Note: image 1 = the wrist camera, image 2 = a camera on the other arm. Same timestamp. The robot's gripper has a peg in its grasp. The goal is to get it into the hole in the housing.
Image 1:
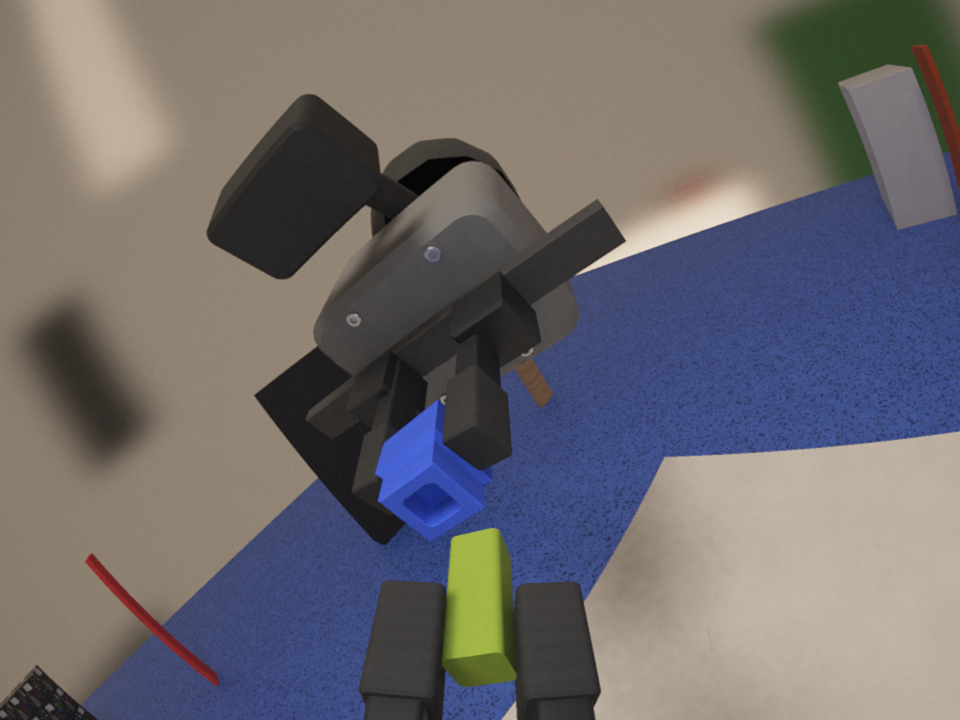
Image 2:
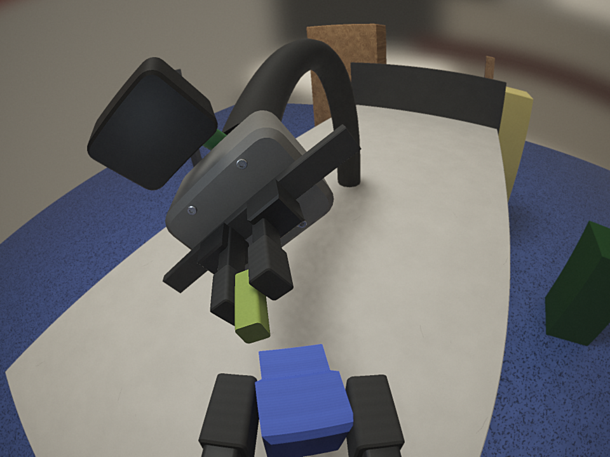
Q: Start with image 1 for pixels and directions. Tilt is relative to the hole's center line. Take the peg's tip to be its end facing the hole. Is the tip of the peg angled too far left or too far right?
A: Too far right
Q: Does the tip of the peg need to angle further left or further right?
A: Further left
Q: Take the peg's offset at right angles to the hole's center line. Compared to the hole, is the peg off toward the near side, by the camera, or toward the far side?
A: Toward the near side, 3.0 mm.
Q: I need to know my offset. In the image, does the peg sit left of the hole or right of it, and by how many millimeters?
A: Right of it, 9.7 mm
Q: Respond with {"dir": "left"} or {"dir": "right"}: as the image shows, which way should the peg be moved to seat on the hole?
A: {"dir": "left"}
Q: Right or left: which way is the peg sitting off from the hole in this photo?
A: right
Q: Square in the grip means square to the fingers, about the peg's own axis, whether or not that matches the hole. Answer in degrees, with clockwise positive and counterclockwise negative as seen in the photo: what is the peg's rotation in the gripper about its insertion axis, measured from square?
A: -18°
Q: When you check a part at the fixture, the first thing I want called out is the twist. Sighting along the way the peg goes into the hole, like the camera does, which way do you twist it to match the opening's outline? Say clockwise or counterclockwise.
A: counterclockwise
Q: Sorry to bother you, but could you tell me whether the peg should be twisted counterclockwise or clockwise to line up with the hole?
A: Counterclockwise
